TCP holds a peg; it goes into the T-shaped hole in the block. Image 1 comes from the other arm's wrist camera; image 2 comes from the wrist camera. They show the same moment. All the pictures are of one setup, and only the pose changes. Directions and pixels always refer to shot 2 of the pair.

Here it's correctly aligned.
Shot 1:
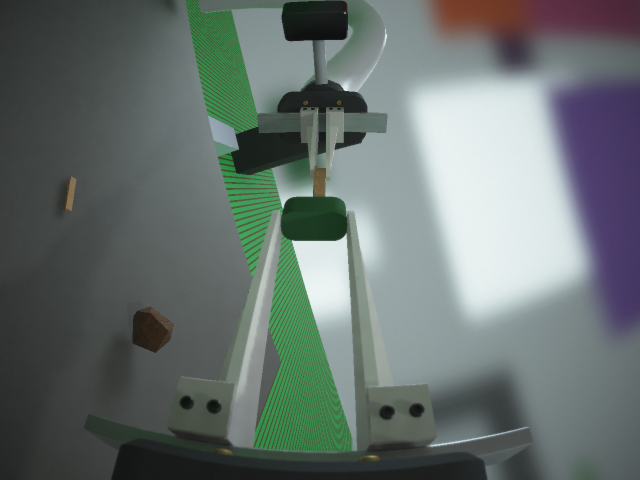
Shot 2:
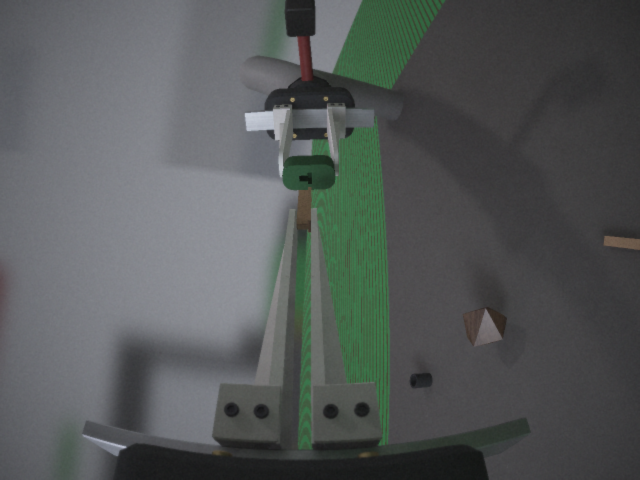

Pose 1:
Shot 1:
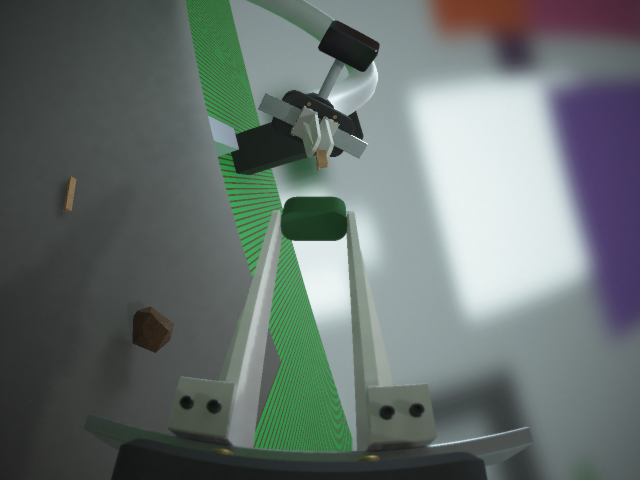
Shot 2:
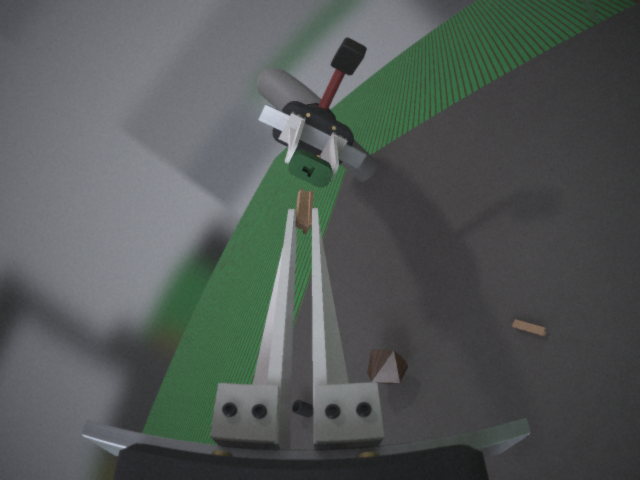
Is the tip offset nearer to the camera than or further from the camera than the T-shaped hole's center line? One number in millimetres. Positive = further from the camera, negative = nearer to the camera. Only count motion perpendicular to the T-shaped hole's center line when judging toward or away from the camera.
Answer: -3
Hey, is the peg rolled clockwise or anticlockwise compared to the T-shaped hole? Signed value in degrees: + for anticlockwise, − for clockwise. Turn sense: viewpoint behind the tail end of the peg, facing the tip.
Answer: 0
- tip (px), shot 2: (305, 193)
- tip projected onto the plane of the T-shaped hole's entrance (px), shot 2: (307, 166)

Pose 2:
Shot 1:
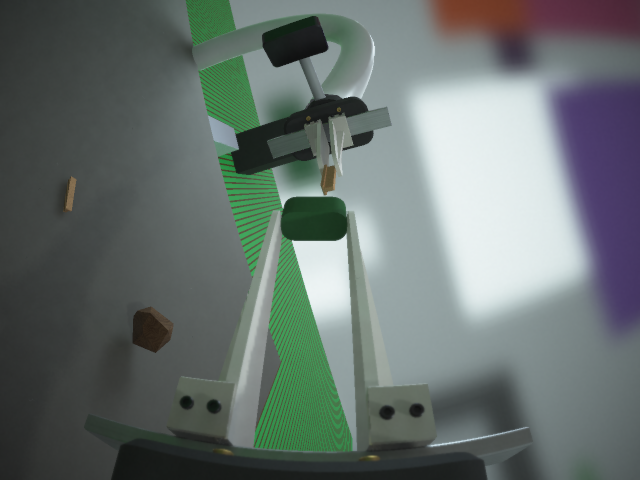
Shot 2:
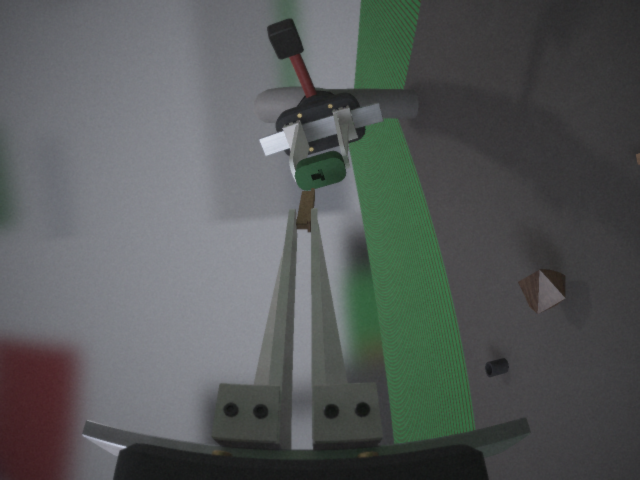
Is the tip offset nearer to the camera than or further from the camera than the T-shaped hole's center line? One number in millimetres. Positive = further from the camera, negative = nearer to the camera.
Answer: +2
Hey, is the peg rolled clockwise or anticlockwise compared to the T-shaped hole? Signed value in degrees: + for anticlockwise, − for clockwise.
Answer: -17
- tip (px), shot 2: (308, 192)
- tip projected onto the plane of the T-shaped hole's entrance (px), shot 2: (310, 177)

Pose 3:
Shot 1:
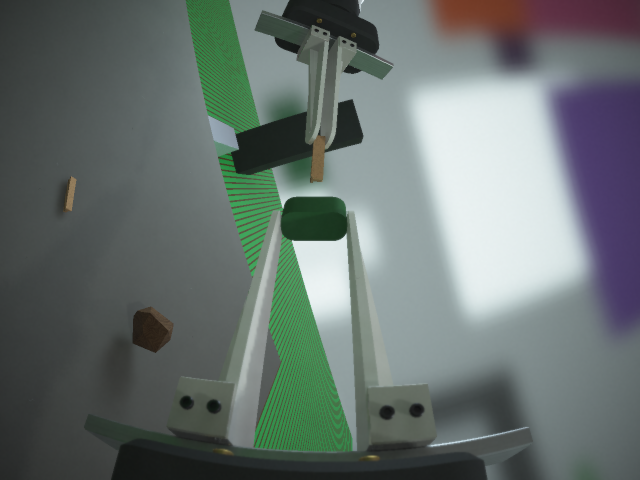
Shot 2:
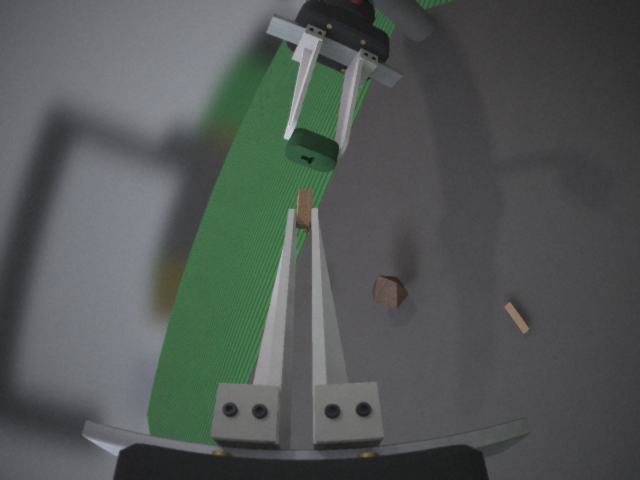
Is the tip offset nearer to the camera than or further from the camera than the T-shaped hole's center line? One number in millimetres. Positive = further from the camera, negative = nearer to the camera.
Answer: -4
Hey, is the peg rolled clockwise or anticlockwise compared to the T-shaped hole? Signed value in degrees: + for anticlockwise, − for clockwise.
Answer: +9
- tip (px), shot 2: (304, 192)
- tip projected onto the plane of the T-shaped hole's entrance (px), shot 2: (312, 156)

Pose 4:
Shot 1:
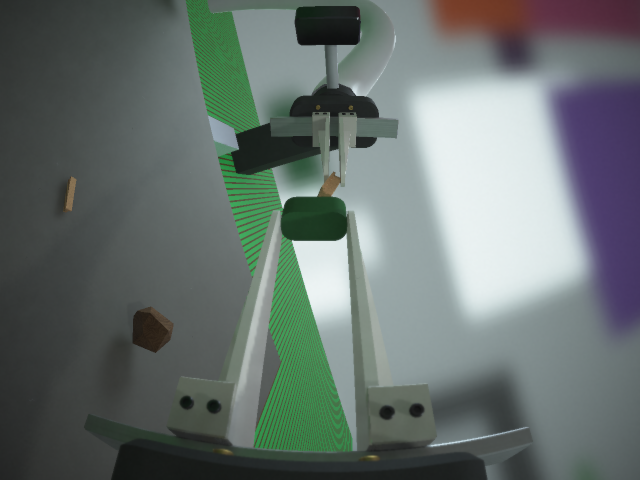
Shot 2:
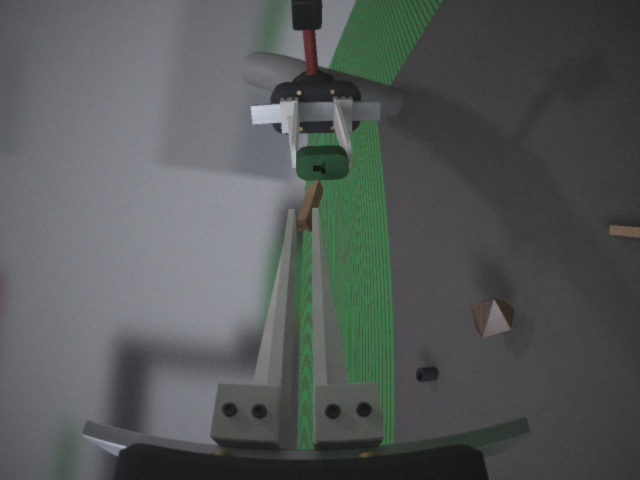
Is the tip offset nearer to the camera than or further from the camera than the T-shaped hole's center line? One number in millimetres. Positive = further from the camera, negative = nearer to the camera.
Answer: +1
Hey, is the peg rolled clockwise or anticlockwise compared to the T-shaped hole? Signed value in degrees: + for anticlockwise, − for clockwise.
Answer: +21
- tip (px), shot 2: (315, 185)
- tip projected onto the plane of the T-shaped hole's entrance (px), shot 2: (314, 170)
